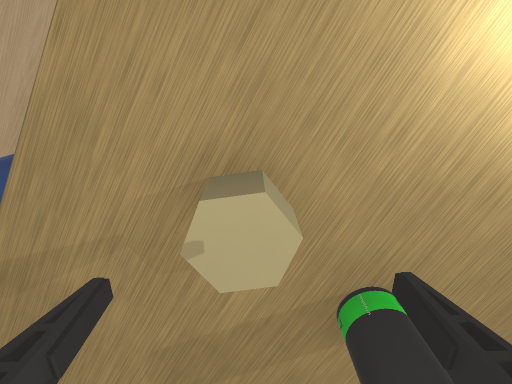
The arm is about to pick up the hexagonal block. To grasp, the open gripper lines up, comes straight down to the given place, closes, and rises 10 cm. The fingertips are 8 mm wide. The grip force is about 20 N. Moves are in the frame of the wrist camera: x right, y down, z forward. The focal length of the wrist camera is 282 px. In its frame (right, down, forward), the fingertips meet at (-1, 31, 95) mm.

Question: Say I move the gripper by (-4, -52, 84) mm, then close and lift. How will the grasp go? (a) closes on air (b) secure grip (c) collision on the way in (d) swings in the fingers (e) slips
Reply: a

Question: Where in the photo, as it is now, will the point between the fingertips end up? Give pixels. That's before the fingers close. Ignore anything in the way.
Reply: (248, 159)

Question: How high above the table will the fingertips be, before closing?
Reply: 10 mm

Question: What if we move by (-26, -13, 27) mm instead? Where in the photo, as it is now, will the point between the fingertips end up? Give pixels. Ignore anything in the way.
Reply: (194, 234)

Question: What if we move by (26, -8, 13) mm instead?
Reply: (320, 253)
